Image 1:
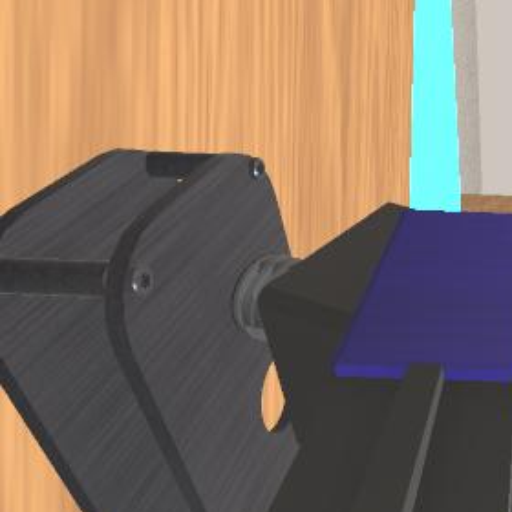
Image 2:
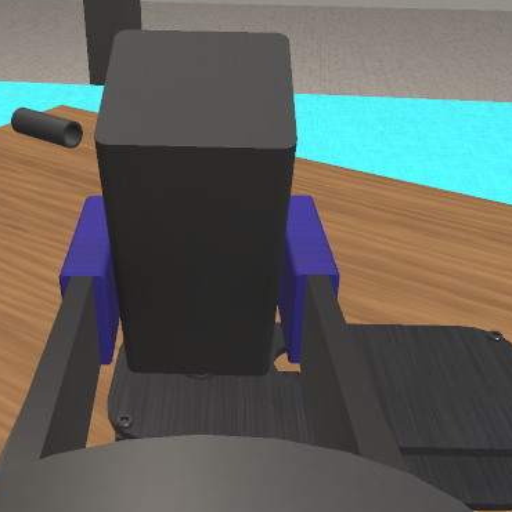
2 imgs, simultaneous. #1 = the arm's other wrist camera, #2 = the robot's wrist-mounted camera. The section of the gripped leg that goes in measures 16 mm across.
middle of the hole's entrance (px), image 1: (281, 393)
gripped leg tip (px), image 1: (264, 293)
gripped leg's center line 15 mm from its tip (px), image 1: (333, 315)
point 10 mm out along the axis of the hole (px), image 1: (329, 394)
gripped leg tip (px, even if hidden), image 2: (200, 353)
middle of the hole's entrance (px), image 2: (304, 361)
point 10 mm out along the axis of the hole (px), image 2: (307, 331)
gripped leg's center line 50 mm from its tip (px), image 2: (199, 227)
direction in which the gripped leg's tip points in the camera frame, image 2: [0.00, 0.64, 0.77]
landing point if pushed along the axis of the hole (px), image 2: (200, 367)
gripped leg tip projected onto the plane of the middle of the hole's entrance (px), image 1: (239, 293)
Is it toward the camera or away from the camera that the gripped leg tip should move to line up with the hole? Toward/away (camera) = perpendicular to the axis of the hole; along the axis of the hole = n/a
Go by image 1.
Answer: away
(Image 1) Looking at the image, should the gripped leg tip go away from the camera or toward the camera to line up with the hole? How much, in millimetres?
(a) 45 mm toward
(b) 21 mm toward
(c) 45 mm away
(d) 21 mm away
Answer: d
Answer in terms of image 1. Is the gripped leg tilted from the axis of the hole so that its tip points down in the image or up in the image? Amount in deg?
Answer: up, 14°
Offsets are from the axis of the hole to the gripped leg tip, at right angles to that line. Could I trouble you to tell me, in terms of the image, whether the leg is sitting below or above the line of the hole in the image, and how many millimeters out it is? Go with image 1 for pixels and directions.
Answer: Above, 19 mm
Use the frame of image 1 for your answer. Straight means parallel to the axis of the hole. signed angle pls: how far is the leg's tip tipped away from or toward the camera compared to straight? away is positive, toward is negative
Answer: +16°
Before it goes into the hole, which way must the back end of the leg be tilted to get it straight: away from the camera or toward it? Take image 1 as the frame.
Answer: The back end must be tilted 16° away from the camera.
